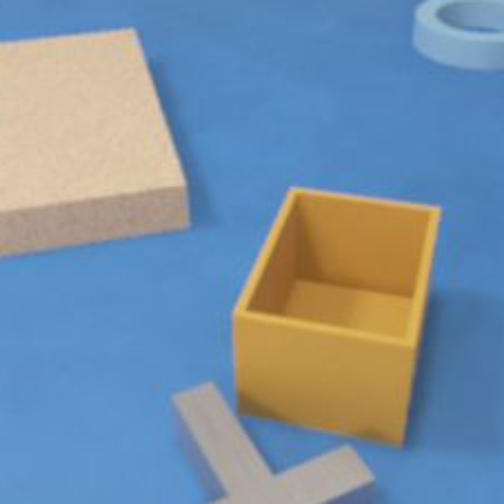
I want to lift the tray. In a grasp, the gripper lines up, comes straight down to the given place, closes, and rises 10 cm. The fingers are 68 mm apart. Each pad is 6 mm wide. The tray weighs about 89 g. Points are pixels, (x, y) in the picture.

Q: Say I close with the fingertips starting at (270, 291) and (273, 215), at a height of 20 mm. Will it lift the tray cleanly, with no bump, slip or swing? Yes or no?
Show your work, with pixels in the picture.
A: Way in: a finger hits the tray at (275, 230).
Answer: No
